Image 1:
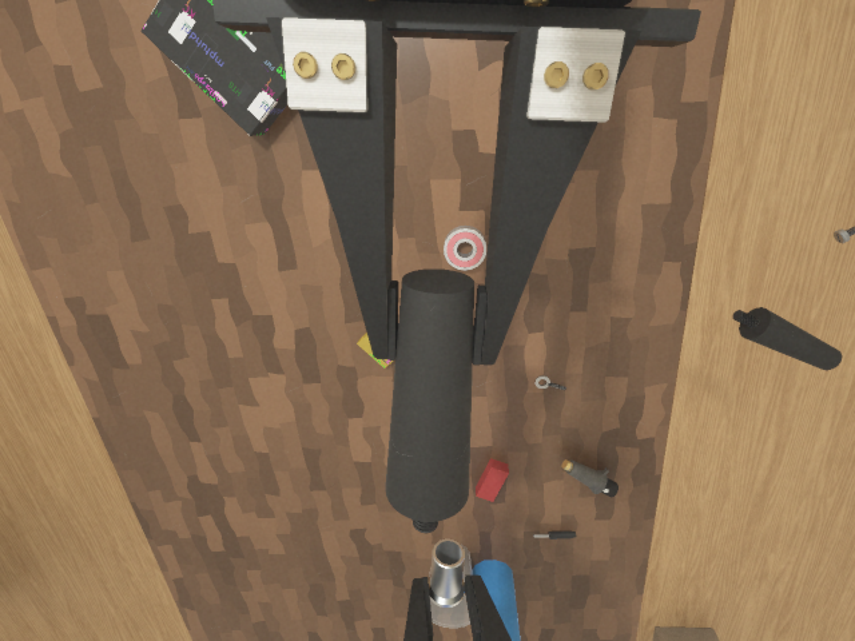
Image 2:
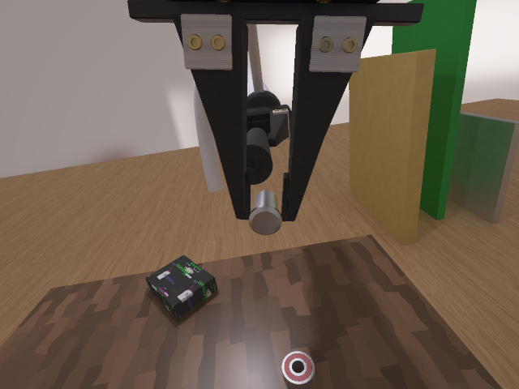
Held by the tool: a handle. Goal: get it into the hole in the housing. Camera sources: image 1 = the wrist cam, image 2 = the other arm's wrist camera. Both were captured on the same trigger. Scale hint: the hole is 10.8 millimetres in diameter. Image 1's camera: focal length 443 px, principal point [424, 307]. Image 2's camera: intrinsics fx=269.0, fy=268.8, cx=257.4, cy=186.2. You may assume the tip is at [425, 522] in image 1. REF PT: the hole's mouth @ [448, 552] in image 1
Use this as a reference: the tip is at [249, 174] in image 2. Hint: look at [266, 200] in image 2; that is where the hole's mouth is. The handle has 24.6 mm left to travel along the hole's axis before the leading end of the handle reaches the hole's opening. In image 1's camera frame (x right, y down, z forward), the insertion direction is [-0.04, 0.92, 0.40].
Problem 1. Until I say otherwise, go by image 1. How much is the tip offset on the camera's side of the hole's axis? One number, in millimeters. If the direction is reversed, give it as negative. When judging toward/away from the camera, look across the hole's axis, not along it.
7.7
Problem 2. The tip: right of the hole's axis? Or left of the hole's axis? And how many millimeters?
left, 9.9 mm
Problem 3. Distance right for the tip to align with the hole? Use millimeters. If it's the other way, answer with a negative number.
9.9
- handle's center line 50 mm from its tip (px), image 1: [431, 413]
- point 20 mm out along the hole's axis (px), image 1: [451, 517]
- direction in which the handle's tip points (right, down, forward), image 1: [-0.04, 0.92, 0.40]
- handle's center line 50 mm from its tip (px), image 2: [254, 152]
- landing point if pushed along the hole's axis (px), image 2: [246, 190]
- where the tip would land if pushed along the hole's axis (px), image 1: [423, 567]
